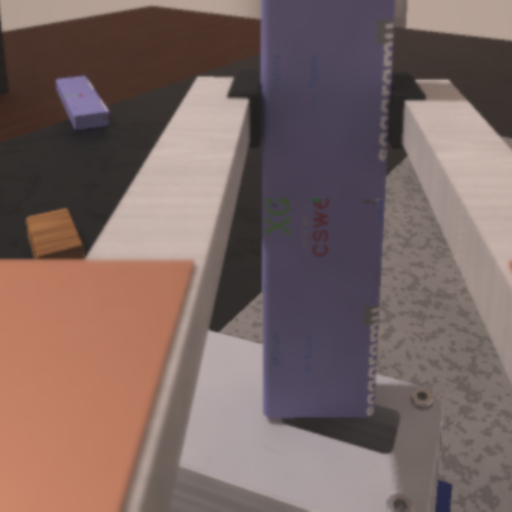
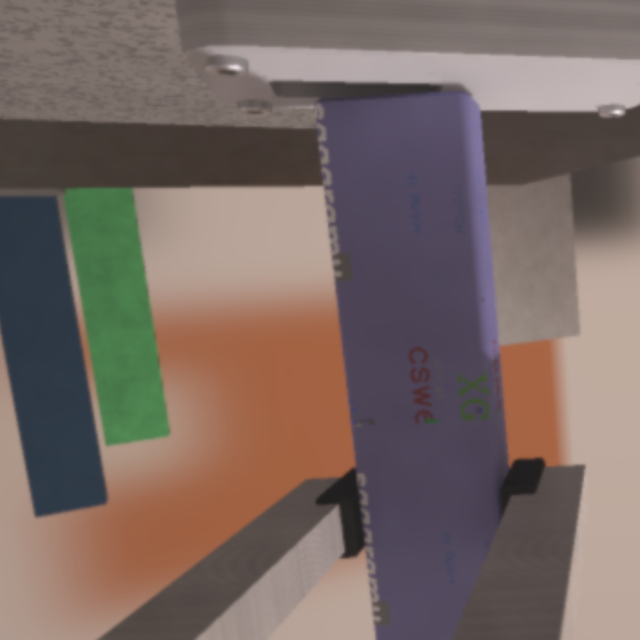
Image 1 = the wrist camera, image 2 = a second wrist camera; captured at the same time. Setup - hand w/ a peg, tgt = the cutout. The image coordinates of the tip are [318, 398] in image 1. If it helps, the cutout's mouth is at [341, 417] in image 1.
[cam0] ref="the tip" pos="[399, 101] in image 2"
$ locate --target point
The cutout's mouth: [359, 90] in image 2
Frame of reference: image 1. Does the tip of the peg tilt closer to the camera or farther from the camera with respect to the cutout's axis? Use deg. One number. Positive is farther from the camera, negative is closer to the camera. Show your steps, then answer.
If it were straight, the peg would be seen about 46° from end-on
It's seen about 46° from end-on
Its rear end leans 46 - 46 = 0°
So: 0
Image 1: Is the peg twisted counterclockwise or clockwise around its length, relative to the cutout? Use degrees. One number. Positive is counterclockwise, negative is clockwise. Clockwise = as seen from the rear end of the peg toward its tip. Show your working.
Across its tip, its midline runs from [266, 398] to [369, 398]
Matched to the cutout, that would run from [270, 385] to [367, 412]
So it's rolled about 20° counterclockwise
So: 20
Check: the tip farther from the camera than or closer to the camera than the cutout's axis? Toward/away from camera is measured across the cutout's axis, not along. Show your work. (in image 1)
Image 1: tip at [318, 398], cutout at [341, 417]
Image 2: tip at [399, 101], cutout at [359, 90]
Let g be the gap along the axis, d the offset away from image 1's camera, and s the offset to the right in image 1
s ≈ -5.8 mm
In image 1 it looks 3.5 mm out along the axis: 0.71 g + 0.71 d + 0.02 s = 3.5
In image 2 it looks 1.7 mm out along the axis: 0.98 g + 0.2 d + 0.05 s = 1.7
Solving: g = 1.2 mm, d = 3.8 mm
So: farther
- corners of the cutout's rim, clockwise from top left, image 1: [297, 382], [402, 411], [391, 456], [278, 422]
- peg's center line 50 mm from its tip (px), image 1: [322, 213]
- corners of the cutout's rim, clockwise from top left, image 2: [267, 80], [444, 83], [436, 99], [276, 97]
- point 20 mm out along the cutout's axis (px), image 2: [371, 210]
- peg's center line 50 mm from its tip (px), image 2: [426, 379]
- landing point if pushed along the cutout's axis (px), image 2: [399, 94]
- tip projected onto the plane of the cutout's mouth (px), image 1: [317, 402]
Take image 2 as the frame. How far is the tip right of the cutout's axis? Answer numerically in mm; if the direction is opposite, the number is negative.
6.5
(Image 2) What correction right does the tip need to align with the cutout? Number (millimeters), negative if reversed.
-6.5
